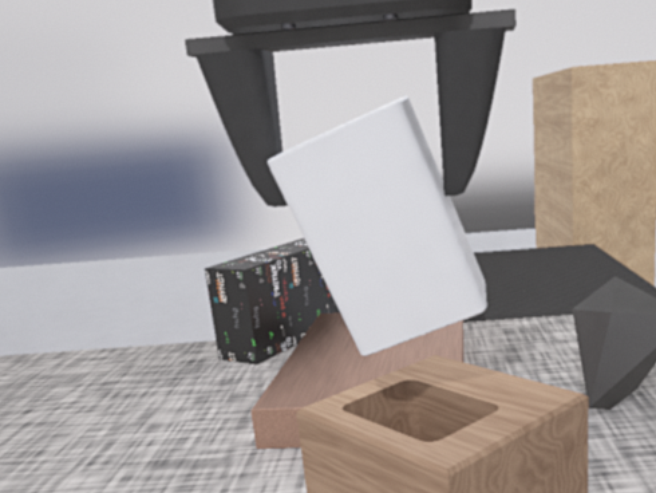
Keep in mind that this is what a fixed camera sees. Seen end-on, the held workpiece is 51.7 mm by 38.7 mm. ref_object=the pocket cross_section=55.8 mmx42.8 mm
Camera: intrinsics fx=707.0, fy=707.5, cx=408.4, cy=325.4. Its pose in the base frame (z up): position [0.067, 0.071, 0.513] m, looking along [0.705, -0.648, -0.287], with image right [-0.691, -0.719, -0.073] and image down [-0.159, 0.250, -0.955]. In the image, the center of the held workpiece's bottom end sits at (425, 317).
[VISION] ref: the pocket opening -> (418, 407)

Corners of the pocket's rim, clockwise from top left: (336, 408), (409, 377), (504, 407), (430, 445)
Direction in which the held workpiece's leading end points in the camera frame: [0.40, 0.87, 0.30]
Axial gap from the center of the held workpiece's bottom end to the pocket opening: 37.6 mm
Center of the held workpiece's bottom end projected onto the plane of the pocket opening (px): (431, 404)
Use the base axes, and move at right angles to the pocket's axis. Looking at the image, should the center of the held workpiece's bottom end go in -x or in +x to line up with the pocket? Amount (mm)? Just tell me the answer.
+x, 2.2 mm
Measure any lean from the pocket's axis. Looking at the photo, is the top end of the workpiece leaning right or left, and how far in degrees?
Left, 19°
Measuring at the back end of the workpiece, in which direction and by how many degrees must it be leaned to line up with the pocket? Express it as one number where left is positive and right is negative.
-19°
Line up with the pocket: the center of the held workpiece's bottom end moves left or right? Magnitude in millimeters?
Left, 5.4 mm
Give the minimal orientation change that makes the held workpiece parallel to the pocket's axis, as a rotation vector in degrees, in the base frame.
[15, -12, 0]
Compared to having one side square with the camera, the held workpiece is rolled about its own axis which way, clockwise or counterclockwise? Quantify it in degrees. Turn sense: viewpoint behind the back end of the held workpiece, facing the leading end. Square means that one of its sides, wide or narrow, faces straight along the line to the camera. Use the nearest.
Clockwise, 11°
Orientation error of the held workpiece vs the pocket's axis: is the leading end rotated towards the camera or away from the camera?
Away
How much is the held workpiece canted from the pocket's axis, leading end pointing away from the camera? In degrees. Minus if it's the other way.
+2
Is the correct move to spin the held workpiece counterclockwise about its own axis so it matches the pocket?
No
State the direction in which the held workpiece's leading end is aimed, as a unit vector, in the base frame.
[-0.20, -0.26, -0.94]
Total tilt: 19°
